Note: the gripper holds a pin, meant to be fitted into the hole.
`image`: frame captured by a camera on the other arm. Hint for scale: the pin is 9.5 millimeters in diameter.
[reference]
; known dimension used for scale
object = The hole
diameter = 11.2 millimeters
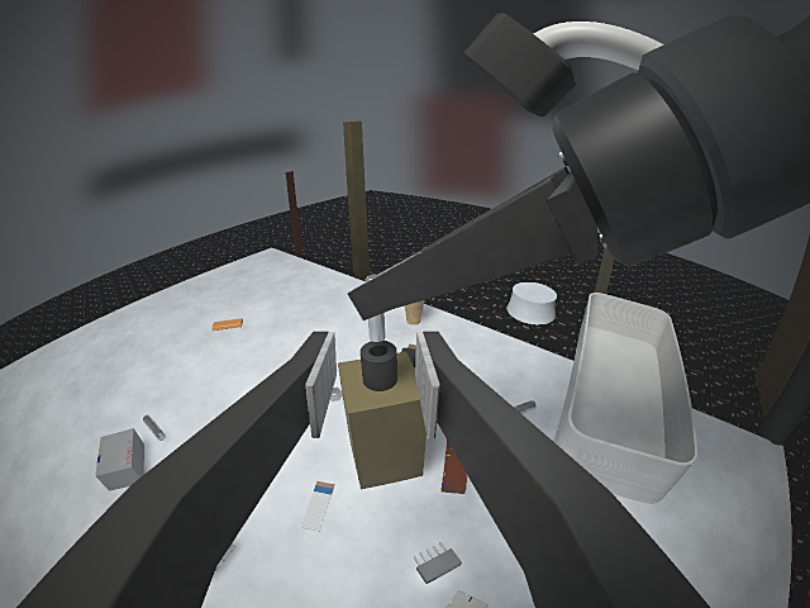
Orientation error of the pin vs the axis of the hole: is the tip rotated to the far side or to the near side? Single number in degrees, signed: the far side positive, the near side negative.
-0.3
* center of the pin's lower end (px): [377, 339]
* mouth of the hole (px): [378, 350]
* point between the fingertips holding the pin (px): [369, 297]
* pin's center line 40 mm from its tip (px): [373, 278]
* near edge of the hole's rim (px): [378, 355]
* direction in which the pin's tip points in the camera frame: [0.04, 0.88, 0.48]
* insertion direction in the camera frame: [0.04, 0.88, 0.48]
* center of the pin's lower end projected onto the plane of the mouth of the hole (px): [378, 349]
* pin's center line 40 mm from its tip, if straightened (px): [374, 278]
